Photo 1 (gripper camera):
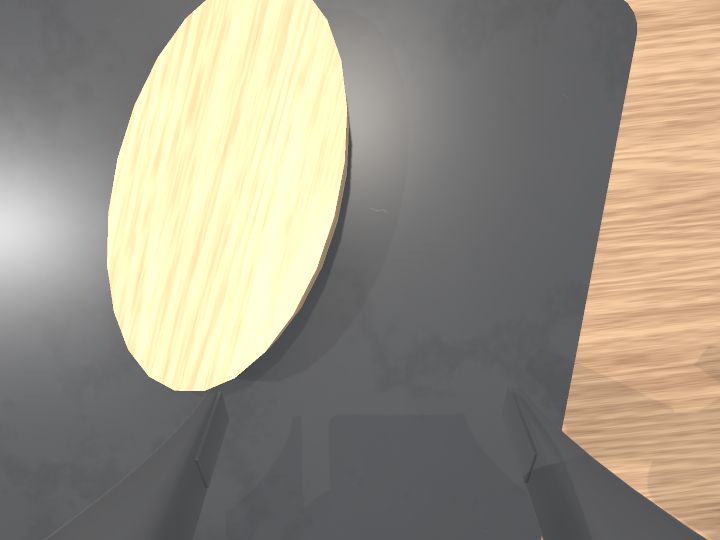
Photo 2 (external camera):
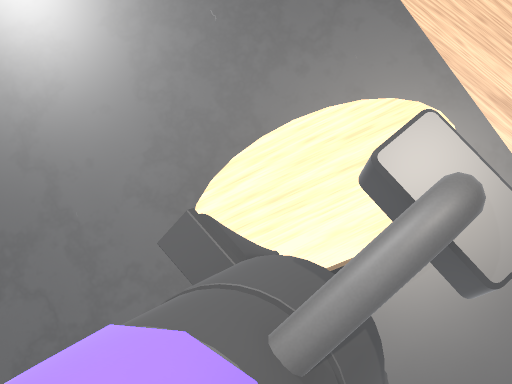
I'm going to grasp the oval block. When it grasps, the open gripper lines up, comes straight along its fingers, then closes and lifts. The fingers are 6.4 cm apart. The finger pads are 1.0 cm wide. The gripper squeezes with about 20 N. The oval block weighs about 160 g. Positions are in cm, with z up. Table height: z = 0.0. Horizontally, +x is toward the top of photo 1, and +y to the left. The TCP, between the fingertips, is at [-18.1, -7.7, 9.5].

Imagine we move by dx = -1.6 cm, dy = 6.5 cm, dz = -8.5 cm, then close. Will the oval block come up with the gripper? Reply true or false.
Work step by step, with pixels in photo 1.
Open fingertips: [137, 373] and [286, 370]
Their height above the table: 1.0 cm
Way in: clear.
The fingers overlap it by 1.4 cm from their tips.
They meet a corner or a slope.
That's too steep for friction to hold.
Answer: false

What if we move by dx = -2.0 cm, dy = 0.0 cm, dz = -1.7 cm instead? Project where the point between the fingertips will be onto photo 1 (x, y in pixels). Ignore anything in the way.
[364, 456]

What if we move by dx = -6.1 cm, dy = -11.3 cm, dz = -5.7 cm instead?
[673, 514]

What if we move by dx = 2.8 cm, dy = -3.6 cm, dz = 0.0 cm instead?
[522, 282]

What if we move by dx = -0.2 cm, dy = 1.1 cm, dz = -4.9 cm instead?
[332, 358]

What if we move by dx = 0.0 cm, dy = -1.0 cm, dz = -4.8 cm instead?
[392, 353]

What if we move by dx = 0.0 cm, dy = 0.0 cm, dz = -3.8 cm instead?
[364, 361]

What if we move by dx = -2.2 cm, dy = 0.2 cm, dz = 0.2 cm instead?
[355, 500]

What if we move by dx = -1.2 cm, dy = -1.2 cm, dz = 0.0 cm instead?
[415, 453]
